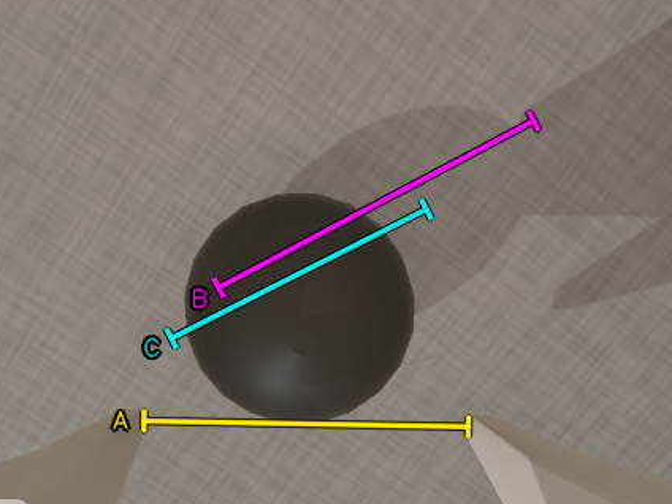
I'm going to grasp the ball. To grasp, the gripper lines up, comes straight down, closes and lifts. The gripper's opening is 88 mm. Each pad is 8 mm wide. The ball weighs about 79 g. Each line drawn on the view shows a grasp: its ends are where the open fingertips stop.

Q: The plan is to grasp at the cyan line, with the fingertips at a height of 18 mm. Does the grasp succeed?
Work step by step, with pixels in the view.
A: Open fingertips: (171, 338) and (426, 209)
Way in: clear.
The fingers overlap it by 45 mm from their tips.
Width at the pads: 62 mm
Once gripped, the pads press on it head-on.
Weight: about 79 g
Center of mass: (297, 305), 5 mm horizontally from the middle of where it's gripped
The pads can hold that.
Answer: Yes
